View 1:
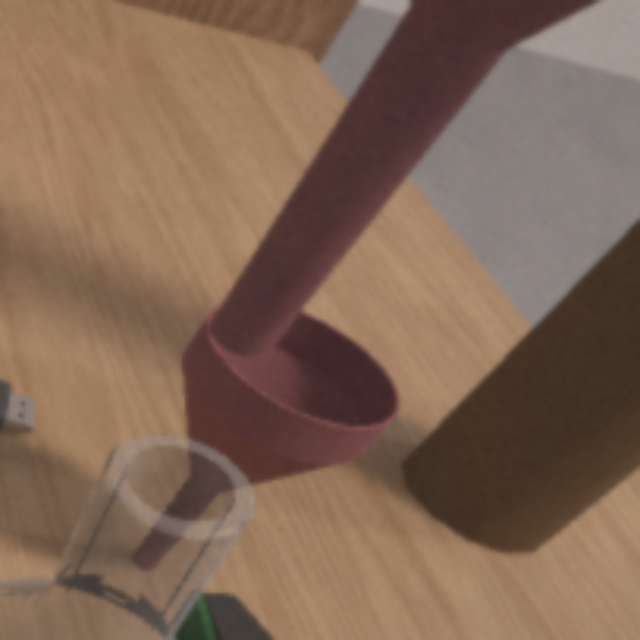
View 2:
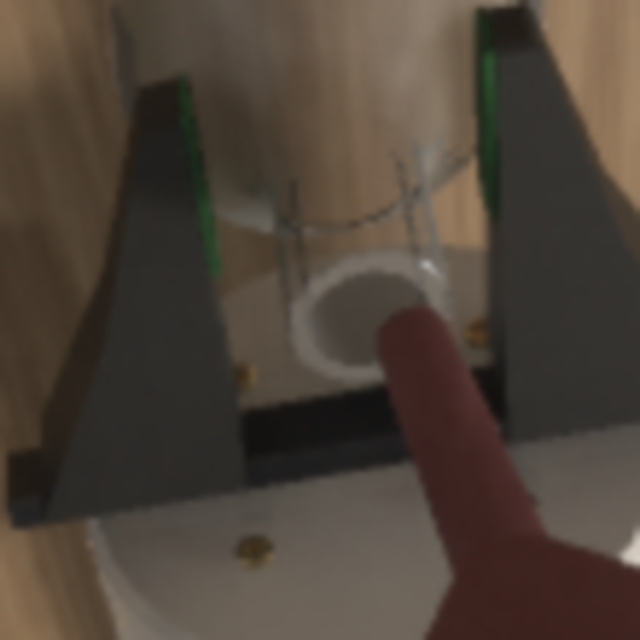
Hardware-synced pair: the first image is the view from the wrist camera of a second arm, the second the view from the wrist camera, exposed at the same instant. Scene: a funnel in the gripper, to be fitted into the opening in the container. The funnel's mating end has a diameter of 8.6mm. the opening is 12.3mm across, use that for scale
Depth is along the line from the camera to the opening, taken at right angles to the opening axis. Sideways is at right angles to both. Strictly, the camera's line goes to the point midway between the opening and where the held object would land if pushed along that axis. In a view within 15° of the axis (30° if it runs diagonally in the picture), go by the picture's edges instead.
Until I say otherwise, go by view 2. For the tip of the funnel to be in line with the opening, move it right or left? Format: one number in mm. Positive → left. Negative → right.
+3.7

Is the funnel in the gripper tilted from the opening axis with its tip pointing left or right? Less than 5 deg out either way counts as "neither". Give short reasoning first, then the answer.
Tip at (409, 336)
30 mm back along its center line: (502, 562)
If it were straight, that would be at (450, 573)
The difference has a component of 53.2 px right
At about 12.2 px/mm, that's 53.2 / 12.2 = 4.4 mm
Its tail end leans asin(4.4 / 30) = 8° that way, so its tip points left
Final answer: left

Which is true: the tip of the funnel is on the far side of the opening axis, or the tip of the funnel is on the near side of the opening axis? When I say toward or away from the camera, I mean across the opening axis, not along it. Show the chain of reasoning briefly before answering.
View 2: tip at (409, 336), opening at (368, 320)
View 1: tip at (238, 338), opening at (180, 482)
Let g be the gap along the axis, d the offset away from view 2's camera, and s the offset to the right in view 2
s ≈ 3.7 mm
In view 2 it looks 2.2 mm out along the axis: 0.66 g + 0.75 d - 0.01 s = 2.2
In view 1 it looks 15.8 mm out along the axis: 0.79 g - 0.49 d + 0.36 s = 15.8
Solving: g = 13.0 mm, d = -8.5 mm
Final answer: near side

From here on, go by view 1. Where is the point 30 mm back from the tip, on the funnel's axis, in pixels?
(452, 35)

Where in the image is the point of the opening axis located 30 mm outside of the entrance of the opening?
(319, 233)

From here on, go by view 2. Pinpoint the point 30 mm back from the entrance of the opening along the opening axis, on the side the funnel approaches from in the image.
(401, 536)

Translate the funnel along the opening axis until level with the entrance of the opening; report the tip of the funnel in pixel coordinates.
(394, 246)

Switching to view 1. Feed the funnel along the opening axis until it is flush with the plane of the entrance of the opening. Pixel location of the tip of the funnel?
(188, 432)
